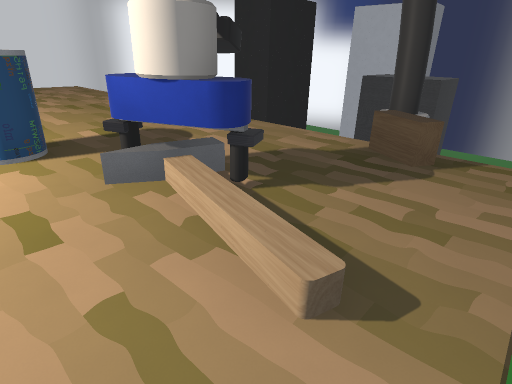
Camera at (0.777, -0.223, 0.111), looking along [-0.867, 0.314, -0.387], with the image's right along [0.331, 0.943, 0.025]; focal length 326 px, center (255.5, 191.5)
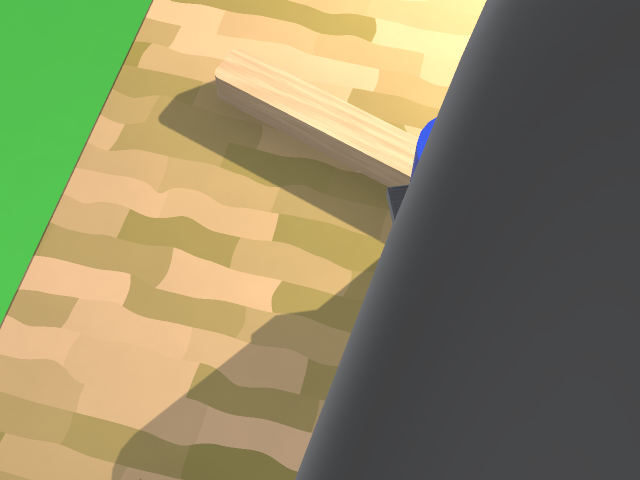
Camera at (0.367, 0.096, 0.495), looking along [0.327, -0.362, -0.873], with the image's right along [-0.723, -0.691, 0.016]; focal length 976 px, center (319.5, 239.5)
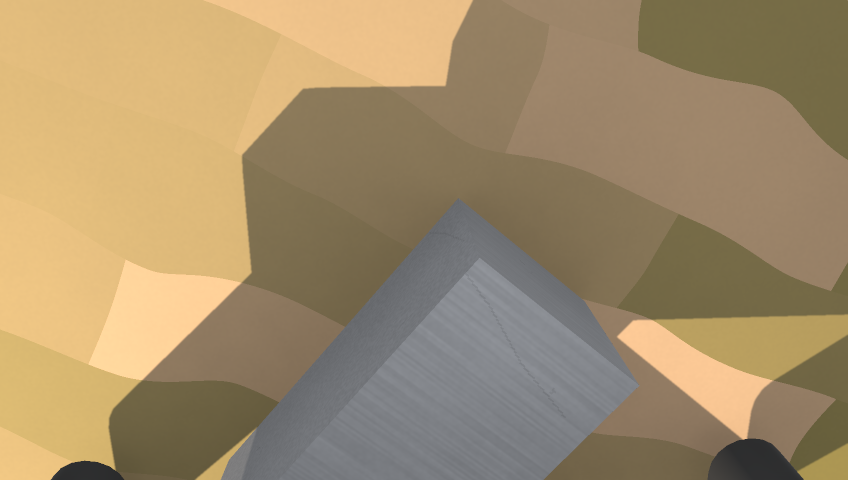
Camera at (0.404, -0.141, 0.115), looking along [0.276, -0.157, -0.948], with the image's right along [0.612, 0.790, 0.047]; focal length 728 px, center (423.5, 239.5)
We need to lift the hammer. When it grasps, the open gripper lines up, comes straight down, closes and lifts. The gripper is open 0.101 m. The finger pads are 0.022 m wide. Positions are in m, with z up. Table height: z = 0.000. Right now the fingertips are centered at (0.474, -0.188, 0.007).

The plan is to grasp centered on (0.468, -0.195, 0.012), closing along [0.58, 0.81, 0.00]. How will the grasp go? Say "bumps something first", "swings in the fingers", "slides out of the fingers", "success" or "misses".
success
